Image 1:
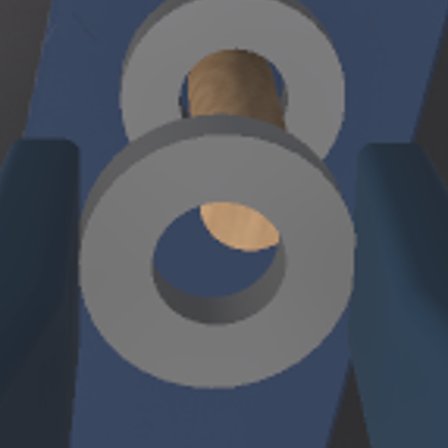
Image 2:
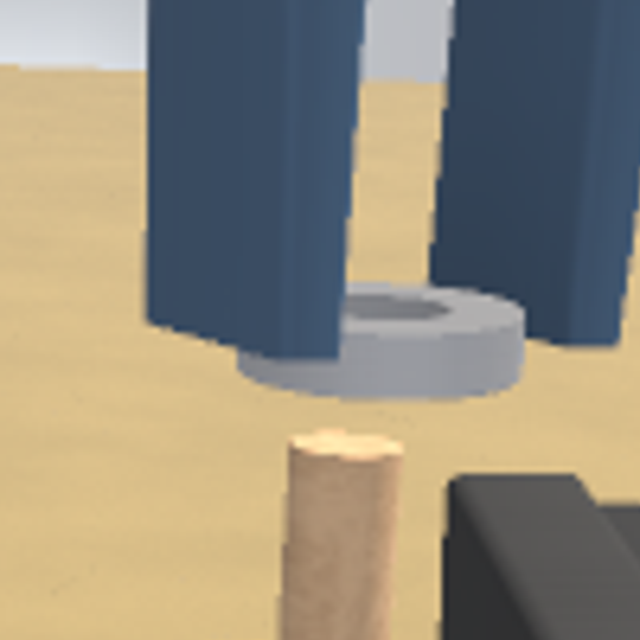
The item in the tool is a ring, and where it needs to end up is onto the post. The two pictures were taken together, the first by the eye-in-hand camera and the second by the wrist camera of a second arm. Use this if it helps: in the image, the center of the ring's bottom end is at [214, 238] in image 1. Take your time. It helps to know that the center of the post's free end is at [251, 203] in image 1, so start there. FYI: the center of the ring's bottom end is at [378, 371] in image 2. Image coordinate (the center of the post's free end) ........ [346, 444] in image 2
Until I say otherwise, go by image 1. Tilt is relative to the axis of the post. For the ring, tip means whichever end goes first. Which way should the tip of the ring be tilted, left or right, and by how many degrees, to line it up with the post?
Right, 2 degrees

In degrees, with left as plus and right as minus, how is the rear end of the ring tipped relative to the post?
-2°

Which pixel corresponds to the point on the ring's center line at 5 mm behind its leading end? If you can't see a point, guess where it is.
[218, 261]

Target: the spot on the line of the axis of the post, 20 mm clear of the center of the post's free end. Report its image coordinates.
[267, 295]

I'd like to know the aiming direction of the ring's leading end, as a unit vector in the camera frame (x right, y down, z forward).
[-0.11, -0.32, 0.94]

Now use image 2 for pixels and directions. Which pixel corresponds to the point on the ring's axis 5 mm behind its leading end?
[380, 315]

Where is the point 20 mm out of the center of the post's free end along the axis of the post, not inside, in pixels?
[361, 213]

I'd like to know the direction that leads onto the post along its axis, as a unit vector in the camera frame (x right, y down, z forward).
[-0.06, 0.96, 0.26]

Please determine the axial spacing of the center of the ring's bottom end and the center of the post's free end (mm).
6.0 mm

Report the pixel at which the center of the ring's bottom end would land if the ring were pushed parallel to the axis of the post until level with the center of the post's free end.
[373, 439]

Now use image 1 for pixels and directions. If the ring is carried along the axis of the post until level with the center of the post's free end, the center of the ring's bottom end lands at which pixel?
[210, 213]

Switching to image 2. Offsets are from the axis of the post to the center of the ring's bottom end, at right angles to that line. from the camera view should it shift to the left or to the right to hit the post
to the left

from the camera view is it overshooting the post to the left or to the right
to the right
